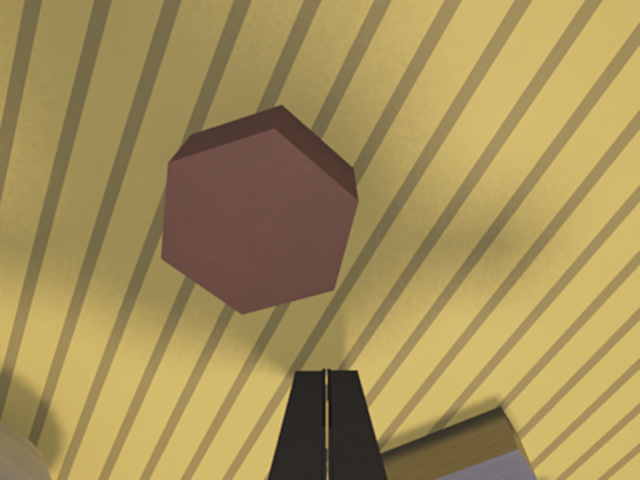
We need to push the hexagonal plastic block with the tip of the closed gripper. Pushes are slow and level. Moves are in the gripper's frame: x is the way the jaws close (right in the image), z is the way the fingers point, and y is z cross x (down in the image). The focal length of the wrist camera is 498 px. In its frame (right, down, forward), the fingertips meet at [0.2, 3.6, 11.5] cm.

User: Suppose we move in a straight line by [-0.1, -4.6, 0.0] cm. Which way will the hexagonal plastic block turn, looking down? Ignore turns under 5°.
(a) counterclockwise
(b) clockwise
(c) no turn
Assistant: a
